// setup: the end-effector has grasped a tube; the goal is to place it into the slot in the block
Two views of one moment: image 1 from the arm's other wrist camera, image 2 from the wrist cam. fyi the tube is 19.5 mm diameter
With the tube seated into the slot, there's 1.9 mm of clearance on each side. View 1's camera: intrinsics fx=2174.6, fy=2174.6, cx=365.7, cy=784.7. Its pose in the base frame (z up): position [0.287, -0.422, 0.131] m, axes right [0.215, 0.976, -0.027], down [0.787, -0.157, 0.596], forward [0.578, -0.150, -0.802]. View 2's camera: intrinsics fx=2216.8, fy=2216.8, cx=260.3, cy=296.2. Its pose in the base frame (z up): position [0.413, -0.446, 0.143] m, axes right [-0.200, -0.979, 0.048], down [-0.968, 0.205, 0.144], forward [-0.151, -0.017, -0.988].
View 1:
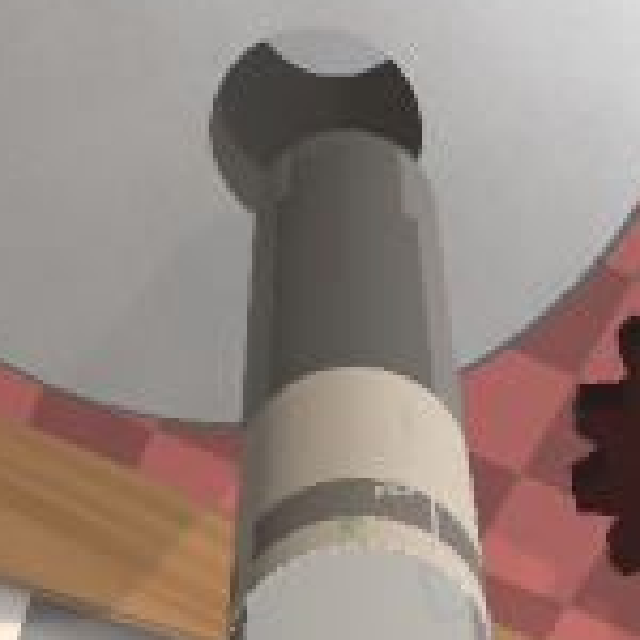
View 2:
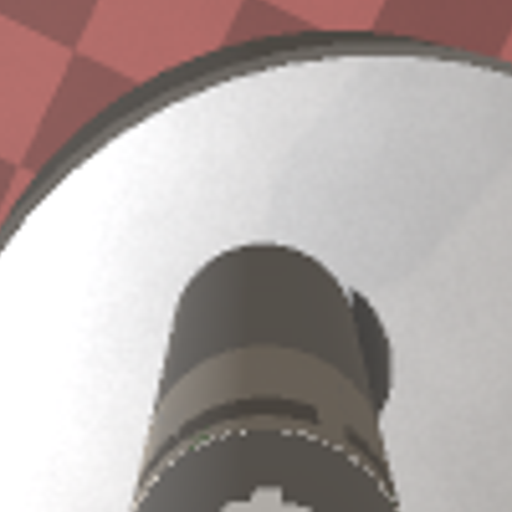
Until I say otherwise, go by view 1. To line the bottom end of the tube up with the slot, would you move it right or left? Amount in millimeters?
4.1 mm left
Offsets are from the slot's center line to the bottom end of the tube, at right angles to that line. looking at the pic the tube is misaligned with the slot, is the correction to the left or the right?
to the left
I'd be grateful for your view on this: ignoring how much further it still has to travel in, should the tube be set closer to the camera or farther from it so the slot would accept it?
closer
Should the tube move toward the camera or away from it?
toward
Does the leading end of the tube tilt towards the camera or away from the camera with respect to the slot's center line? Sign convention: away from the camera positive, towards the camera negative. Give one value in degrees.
2
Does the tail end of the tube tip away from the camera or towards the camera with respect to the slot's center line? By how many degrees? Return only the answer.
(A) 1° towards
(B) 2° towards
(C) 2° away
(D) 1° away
B
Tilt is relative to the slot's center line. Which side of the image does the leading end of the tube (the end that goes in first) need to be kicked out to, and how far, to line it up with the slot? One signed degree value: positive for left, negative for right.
-3°
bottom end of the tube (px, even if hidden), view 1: (345, 216)
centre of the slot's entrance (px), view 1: (316, 134)
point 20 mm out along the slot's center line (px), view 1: (307, 204)
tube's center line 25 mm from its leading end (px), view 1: (348, 309)
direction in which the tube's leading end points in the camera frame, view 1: [-0.02, -0.58, 0.82]
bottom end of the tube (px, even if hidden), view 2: (263, 331)
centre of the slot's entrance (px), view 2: (289, 369)
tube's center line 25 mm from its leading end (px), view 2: (263, 378)
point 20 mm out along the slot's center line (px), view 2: (301, 403)
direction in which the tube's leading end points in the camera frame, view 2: [0.00, -0.17, 0.99]
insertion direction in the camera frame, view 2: [-0.05, -0.14, 0.99]
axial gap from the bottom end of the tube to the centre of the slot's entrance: 8.9 mm
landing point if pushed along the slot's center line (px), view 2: (259, 318)
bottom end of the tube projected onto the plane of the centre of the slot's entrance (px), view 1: (348, 185)
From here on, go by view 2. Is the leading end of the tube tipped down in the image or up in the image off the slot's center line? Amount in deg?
1° up
